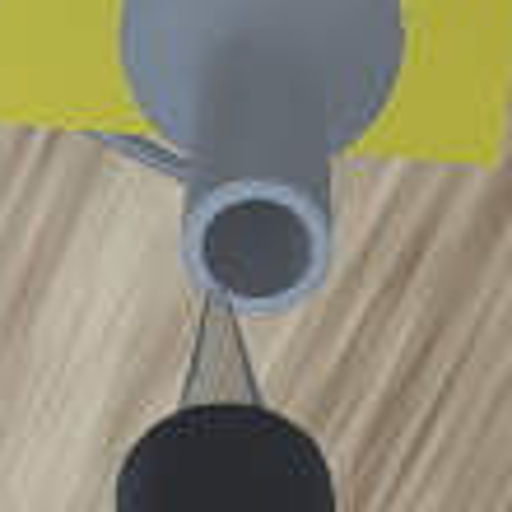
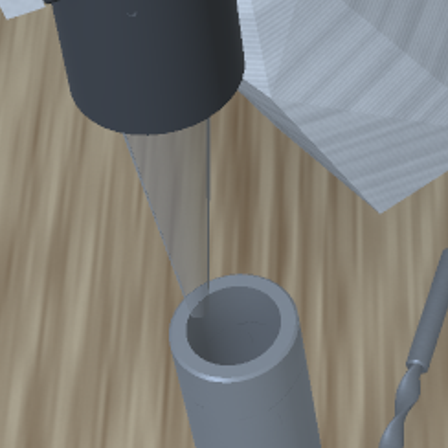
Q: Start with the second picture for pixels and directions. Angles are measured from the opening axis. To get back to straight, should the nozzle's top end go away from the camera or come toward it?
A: Toward
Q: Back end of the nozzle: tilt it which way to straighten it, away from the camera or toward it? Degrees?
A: Toward the camera, 3°
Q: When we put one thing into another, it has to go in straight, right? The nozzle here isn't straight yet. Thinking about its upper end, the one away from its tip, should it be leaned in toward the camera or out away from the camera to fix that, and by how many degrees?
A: In toward the camera, 3 degrees.
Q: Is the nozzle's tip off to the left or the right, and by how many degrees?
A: The left, 2°
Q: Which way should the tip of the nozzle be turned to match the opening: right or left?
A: Right
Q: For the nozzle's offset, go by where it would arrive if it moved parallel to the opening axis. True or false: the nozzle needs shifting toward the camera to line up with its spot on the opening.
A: False
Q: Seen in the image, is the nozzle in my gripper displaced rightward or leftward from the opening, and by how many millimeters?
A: Leftward, 3.7 mm
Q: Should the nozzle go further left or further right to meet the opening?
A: right
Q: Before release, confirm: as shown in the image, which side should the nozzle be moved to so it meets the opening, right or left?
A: Right
